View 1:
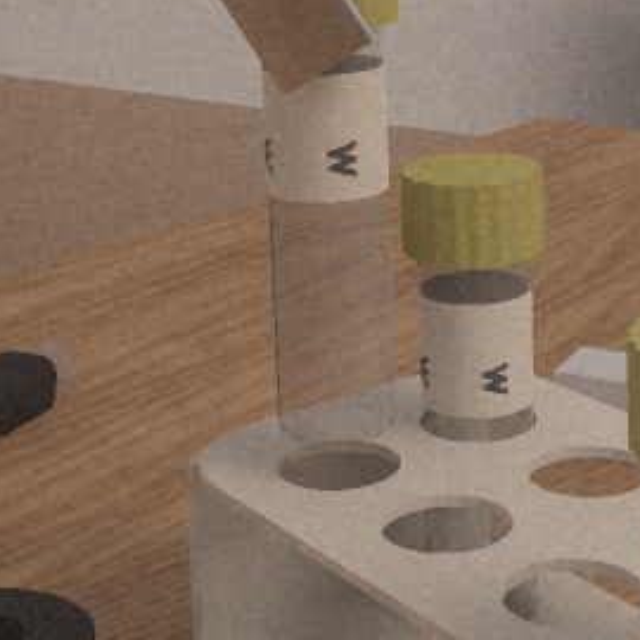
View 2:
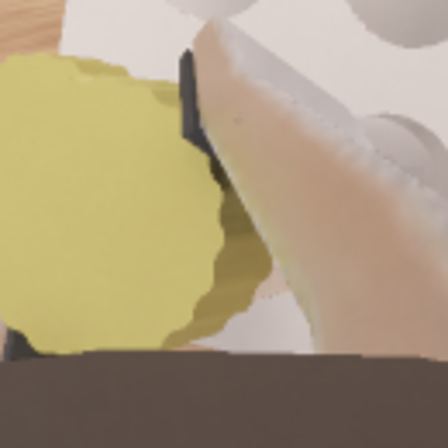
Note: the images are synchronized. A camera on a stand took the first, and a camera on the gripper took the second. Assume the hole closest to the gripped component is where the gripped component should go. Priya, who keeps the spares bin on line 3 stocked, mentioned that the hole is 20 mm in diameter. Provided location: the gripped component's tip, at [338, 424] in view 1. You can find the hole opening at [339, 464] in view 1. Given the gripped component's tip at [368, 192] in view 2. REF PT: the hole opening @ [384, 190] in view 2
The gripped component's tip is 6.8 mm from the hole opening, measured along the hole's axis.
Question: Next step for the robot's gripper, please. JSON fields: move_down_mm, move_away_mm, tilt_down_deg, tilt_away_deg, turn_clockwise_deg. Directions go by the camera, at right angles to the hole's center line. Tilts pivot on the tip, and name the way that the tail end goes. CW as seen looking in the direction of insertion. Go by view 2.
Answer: {"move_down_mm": 0.0, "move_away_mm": -0.1, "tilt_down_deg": 0, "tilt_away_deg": 0, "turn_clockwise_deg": 0}
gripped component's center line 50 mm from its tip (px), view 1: [325, 121]
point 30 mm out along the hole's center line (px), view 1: [331, 286]
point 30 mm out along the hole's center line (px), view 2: [310, 197]
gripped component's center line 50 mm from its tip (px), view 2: [222, 206]
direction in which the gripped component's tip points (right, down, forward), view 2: [0.40, 0.06, 0.91]
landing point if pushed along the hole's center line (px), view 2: [383, 190]
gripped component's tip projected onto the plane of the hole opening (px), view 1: [339, 464]

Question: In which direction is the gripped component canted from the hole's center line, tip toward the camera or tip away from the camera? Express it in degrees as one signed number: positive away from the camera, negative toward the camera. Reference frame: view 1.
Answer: 0
